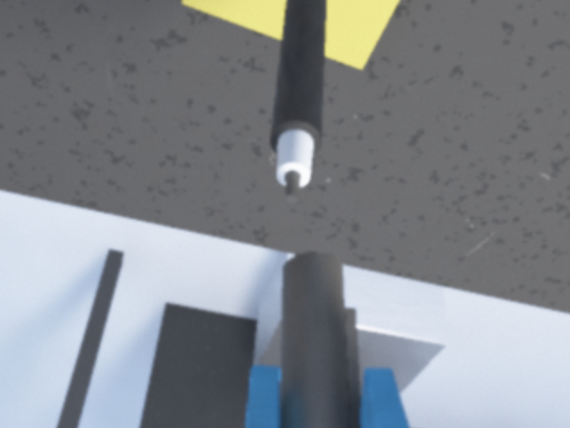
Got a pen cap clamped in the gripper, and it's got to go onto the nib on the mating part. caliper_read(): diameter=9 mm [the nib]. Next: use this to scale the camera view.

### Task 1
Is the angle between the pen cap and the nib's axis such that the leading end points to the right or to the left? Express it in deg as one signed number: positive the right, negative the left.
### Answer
-3
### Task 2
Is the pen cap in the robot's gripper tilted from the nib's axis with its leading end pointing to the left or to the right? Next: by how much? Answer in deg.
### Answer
3° left
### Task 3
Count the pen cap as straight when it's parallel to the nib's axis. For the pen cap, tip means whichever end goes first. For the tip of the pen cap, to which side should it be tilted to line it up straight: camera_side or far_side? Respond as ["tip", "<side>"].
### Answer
["tip", "far_side"]
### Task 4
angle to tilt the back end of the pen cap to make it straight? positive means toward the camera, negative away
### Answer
+4°
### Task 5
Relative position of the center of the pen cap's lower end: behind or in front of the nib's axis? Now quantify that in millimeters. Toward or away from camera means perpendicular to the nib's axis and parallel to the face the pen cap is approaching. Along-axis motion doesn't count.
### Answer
1.7 mm behind
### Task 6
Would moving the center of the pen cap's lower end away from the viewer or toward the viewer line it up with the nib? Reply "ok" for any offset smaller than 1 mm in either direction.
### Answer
toward
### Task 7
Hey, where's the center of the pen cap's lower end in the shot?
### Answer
(312, 268)
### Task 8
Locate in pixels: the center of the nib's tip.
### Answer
(291, 198)
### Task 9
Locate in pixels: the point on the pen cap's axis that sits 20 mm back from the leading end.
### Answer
(313, 349)
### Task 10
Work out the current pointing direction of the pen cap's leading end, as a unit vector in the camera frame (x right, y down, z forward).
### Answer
[0.02, -0.86, 0.51]
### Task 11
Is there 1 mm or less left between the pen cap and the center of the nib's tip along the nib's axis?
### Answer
no
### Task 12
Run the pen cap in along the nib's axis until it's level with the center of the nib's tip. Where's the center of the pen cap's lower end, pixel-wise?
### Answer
(315, 205)
